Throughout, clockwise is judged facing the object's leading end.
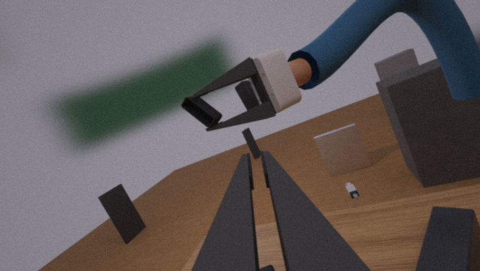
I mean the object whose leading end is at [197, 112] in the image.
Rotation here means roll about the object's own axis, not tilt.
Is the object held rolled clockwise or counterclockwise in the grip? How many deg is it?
29 deg counterclockwise

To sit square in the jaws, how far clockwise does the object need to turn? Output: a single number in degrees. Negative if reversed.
29
